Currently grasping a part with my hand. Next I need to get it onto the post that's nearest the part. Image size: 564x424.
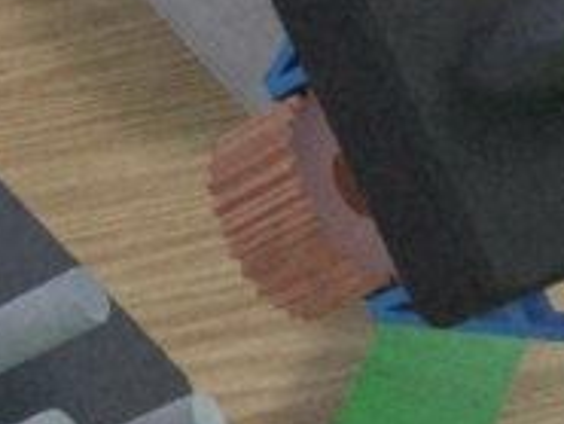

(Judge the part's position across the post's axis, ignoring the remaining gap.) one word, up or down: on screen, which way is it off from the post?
down
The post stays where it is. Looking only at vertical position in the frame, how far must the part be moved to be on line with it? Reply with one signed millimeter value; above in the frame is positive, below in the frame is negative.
+4.2 mm
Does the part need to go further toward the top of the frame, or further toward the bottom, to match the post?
Further toward the top
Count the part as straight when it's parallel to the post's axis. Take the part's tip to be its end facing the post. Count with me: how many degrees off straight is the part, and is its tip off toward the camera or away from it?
6 degrees, away from the camera.
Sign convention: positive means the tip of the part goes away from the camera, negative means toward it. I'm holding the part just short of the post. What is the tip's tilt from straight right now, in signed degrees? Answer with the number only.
6
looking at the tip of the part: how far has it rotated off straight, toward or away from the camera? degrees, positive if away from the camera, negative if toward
+6°
